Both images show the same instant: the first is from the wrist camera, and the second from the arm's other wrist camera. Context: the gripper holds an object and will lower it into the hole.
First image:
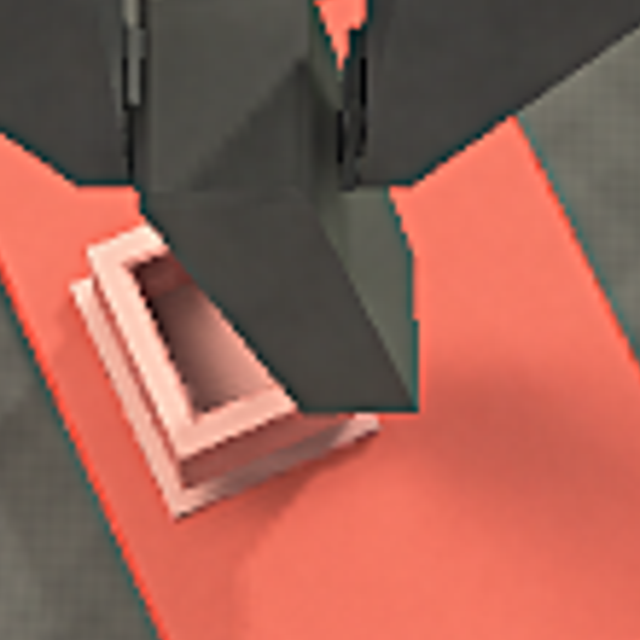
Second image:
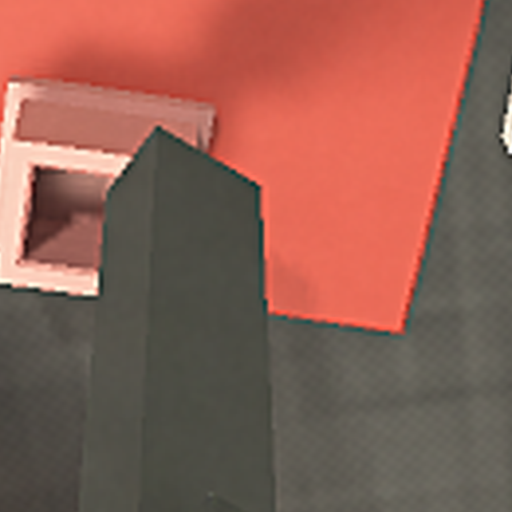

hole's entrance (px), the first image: (222, 314)
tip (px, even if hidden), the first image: (360, 338)
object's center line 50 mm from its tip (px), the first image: (293, 218)
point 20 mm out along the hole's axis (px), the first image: (221, 255)
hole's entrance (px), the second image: (94, 225)
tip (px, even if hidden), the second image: (183, 184)
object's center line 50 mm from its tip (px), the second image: (177, 452)
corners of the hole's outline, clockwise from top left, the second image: (34, 167), (168, 187), (152, 281), (21, 262)
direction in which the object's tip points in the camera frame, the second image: [0.02, -0.67, 0.74]
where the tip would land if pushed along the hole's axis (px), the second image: (183, 161)
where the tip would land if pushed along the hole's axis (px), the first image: (357, 359)
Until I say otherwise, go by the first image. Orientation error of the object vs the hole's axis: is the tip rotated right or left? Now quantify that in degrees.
right, 8.2 degrees
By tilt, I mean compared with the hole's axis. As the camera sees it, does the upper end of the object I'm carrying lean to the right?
No
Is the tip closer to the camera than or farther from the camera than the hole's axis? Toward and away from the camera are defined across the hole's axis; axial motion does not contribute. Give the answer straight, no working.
closer
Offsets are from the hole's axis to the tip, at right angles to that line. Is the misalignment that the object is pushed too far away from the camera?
No
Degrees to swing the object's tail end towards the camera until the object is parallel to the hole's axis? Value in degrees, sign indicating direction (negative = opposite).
-4.8
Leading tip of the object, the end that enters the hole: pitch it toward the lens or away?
Toward the lens
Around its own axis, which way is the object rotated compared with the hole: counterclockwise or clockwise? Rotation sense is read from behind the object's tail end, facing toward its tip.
clockwise
